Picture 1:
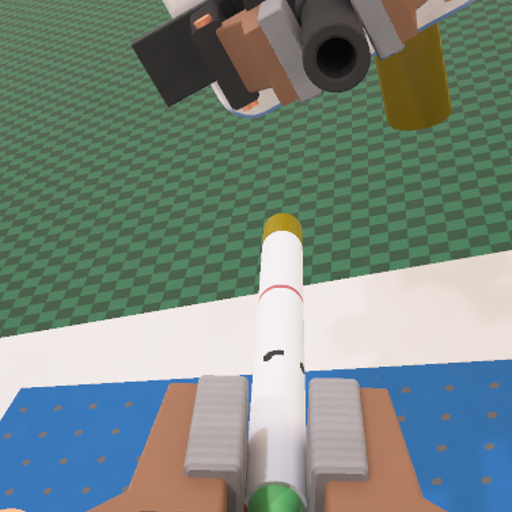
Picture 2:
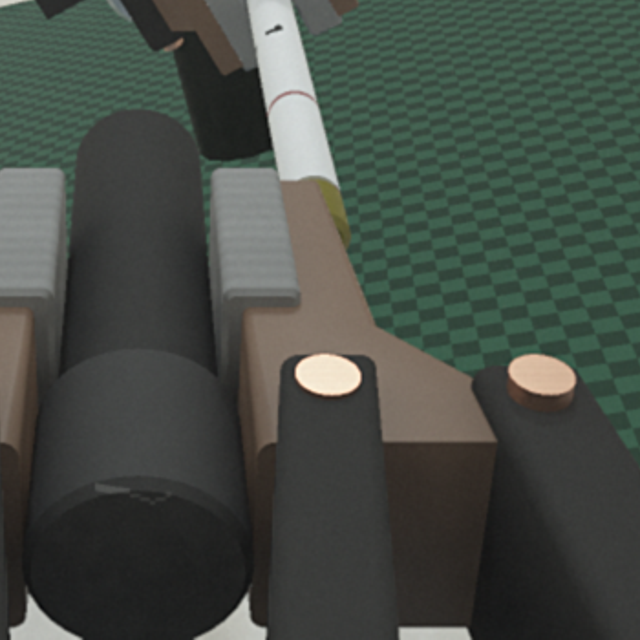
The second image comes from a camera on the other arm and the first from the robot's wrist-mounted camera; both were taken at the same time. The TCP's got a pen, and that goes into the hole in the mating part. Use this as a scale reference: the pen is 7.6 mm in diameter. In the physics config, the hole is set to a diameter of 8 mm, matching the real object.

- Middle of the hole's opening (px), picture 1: [336, 58]
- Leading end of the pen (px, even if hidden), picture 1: [282, 229]
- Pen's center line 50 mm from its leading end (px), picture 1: [279, 345]
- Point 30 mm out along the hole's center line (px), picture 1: [342, 95]
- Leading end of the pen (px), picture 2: [321, 242]
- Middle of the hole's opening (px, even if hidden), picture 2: [138, 162]
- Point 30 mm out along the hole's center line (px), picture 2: [138, 50]
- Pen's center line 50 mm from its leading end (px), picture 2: [285, 75]
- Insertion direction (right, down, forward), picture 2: [0.00, 0.45, -0.89]
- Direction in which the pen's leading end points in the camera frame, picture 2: [0.00, 0.45, -0.89]
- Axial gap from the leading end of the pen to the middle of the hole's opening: 17.1 mm
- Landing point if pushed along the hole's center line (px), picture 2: [339, 320]
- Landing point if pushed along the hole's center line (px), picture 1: [283, 200]
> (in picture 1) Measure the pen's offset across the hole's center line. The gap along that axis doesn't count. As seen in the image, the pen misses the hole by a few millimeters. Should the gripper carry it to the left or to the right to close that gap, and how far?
To the right, 12.2 mm
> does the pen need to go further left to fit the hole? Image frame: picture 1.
no
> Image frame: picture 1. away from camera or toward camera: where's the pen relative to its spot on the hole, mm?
away from camera, 28.9 mm
